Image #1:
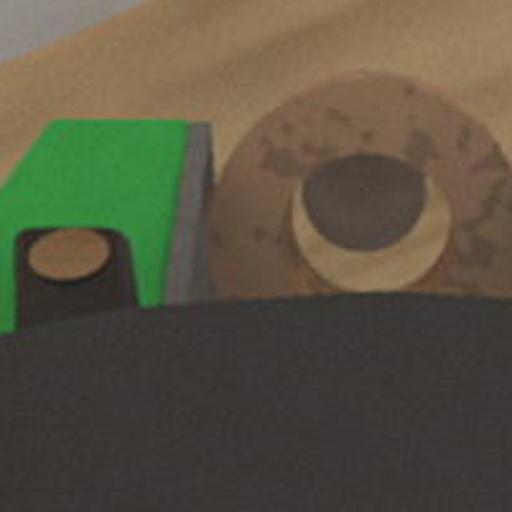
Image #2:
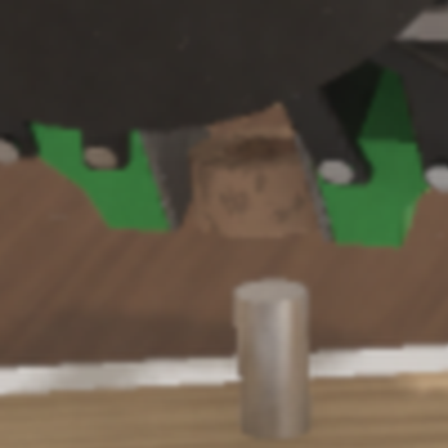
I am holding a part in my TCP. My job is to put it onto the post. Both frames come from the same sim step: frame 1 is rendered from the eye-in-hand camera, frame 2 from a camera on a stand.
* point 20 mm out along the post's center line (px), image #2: (264, 158)
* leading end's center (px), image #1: (371, 215)
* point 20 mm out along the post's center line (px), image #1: (364, 229)
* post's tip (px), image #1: (363, 191)
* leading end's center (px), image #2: (269, 216)
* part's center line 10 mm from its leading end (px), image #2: (264, 149)
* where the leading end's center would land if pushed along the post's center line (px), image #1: (370, 194)
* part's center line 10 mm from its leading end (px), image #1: (367, 238)
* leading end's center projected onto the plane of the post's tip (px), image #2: (273, 292)
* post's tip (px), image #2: (270, 291)

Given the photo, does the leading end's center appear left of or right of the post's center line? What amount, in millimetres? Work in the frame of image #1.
right, 1 mm

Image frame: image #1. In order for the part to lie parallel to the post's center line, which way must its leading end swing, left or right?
left
